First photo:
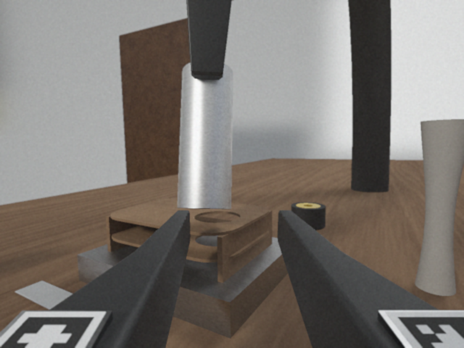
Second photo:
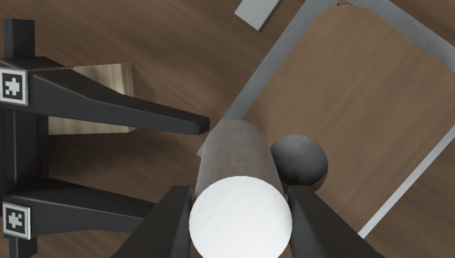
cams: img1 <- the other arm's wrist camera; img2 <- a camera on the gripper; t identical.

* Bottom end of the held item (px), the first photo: [204, 208]
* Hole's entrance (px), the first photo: [217, 216]
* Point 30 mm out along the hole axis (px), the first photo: [216, 168]
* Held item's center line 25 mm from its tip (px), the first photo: [205, 162]
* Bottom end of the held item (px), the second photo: [236, 151]
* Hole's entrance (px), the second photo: [295, 166]
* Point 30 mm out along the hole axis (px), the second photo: [288, 185]
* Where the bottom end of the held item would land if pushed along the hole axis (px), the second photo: [241, 146]
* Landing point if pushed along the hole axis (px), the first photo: [204, 228]

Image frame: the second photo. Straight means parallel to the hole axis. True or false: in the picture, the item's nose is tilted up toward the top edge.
True

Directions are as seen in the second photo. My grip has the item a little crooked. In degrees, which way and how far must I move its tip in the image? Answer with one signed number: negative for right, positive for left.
-13°

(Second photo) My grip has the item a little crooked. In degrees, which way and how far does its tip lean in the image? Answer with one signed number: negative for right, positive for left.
13°

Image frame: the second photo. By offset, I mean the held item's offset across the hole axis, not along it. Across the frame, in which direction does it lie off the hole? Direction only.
left

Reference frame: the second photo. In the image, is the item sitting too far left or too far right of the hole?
Left

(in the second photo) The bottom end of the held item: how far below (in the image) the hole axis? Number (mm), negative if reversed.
-8

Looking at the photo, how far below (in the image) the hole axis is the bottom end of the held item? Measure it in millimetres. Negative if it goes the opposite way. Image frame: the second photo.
-8
